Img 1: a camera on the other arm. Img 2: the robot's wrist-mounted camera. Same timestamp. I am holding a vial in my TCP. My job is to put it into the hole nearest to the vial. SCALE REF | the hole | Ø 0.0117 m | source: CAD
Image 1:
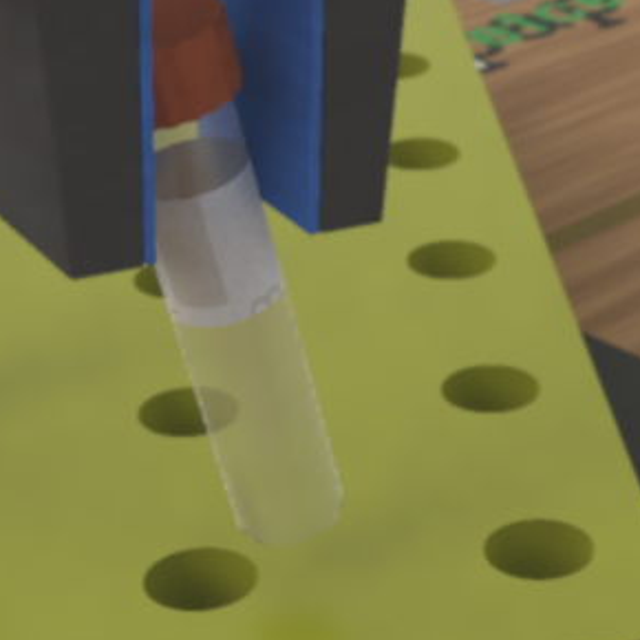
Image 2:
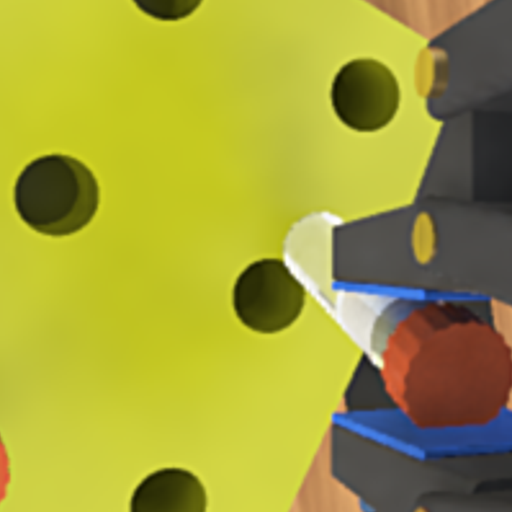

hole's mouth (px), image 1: (200,578)
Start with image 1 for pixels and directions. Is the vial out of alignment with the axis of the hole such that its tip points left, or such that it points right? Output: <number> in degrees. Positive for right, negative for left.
10
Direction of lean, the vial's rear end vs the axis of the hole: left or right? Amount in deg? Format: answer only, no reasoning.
left, 10°
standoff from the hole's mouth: 7 mm
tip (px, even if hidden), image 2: (316,246)
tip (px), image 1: (292,515)
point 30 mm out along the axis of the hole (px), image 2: (333,324)
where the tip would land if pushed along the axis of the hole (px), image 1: (296,575)
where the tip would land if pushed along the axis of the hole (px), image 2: (302,242)
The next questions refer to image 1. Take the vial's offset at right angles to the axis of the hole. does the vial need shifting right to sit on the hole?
no
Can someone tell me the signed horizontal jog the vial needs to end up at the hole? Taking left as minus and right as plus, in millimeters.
-10 mm
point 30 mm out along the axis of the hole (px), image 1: (174,314)
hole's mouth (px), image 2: (269,295)
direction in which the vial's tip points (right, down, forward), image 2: [-0.38, -0.27, 0.88]
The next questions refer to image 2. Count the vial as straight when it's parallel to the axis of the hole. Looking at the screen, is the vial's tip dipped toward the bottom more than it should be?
No
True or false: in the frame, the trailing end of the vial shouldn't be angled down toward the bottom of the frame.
True
